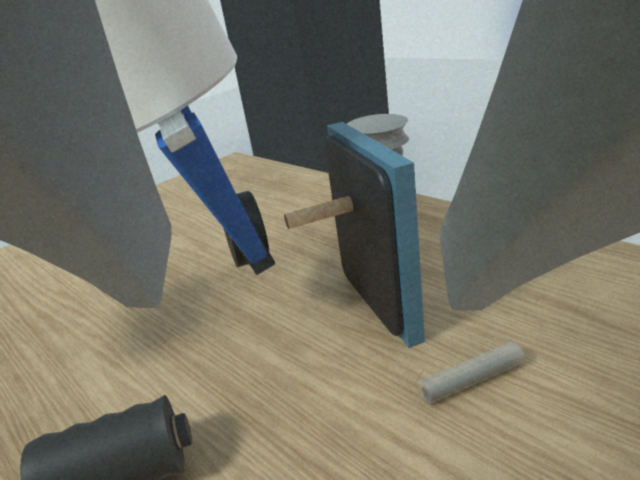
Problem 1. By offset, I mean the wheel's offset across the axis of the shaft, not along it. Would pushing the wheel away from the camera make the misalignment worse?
Yes
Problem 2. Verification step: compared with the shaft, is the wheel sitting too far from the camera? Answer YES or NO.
YES
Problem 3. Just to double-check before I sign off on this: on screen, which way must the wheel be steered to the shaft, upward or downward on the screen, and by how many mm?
Downward, 2.4 mm
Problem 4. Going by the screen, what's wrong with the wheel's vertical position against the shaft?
It's high
